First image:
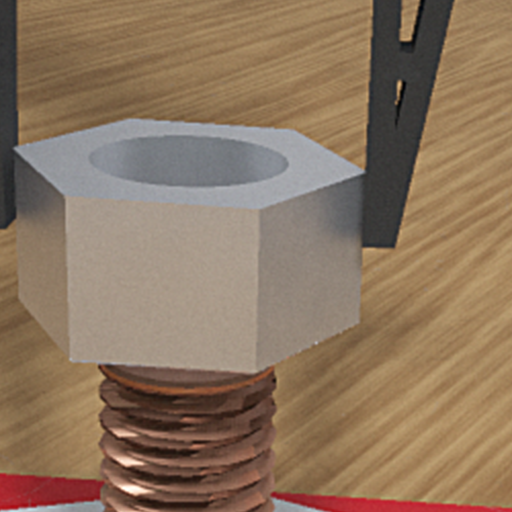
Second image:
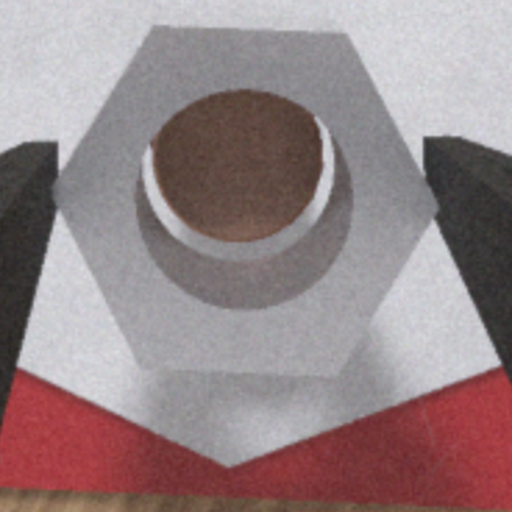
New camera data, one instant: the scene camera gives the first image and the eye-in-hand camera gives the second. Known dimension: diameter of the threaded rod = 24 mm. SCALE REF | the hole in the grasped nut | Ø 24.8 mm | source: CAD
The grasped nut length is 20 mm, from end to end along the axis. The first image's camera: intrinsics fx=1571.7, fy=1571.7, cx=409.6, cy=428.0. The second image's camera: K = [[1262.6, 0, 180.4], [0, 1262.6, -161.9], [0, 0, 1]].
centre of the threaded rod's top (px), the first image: [188, 350]
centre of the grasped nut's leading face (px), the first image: [188, 313]
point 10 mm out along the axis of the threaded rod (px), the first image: [188, 277]
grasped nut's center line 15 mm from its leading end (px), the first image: [189, 201]
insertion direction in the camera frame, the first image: [-0.06, 0.91, 0.41]
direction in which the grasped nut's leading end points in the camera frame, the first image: [-0.06, 0.91, 0.41]
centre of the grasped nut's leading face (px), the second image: [238, 163]
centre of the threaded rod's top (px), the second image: [237, 156]
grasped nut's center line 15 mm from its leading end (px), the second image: [242, 189]
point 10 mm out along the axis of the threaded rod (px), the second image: [240, 171]
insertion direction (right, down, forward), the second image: [0.01, 0.06, 1.00]
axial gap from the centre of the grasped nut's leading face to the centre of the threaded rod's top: 5 mm
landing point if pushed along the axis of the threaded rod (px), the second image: [236, 156]
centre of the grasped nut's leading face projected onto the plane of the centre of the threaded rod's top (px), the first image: [188, 350]
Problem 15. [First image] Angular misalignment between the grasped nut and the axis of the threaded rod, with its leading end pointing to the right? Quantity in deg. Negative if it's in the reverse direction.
0
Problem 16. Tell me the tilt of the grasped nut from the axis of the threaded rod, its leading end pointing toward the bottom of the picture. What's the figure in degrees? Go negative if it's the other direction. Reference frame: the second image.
0
